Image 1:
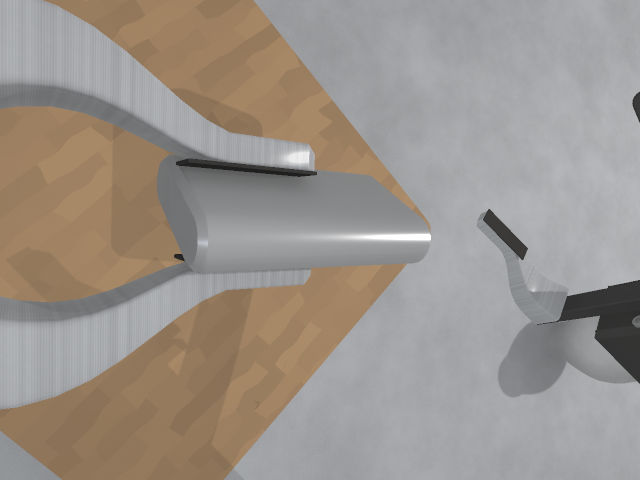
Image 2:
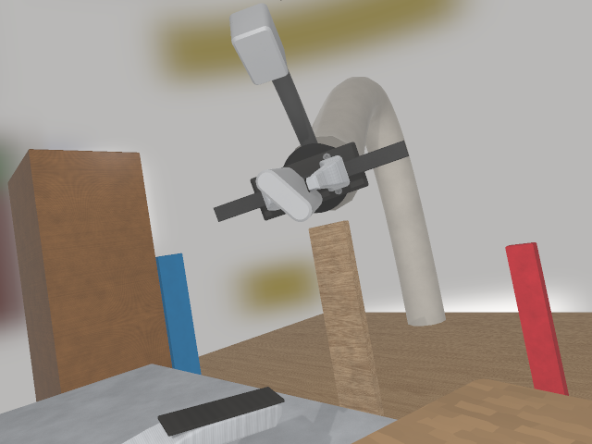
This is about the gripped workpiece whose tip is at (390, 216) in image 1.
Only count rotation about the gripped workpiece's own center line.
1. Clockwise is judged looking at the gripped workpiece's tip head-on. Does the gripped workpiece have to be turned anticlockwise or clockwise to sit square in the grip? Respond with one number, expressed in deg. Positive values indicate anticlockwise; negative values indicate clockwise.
-30
